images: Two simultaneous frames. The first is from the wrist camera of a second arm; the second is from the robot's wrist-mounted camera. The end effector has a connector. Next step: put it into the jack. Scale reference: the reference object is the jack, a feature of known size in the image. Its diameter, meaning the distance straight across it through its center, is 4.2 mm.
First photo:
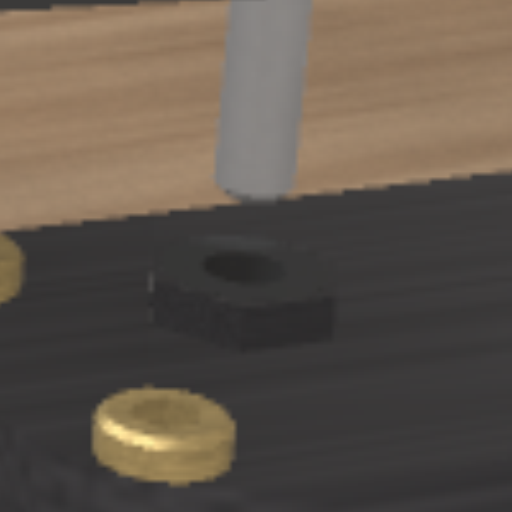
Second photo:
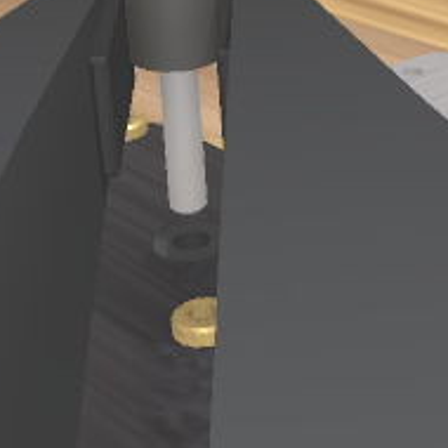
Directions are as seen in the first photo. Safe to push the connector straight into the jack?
Yes. It's lined up and straight, so push it straight in.
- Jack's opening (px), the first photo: (244, 268)
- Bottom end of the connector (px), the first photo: (252, 192)
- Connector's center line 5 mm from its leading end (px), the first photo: (261, 96)
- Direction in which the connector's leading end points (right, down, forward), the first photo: [-0.07, 0.97, 0.22]
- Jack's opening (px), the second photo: (191, 240)
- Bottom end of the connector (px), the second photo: (188, 208)
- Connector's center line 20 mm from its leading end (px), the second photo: (175, 36)
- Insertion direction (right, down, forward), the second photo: [0.00, 0.93, 0.36]
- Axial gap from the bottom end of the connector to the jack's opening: 4 mm
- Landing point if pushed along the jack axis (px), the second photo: (191, 240)
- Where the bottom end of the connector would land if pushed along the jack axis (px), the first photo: (246, 268)
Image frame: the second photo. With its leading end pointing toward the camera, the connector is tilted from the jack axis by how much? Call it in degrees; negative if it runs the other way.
0
